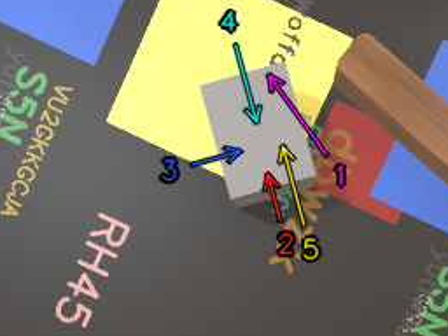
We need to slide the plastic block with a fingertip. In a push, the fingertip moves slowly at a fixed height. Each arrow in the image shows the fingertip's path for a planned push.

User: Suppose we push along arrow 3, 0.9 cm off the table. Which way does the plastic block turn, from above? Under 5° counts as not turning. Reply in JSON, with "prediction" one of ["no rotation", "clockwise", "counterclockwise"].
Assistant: {"prediction": "no rotation"}
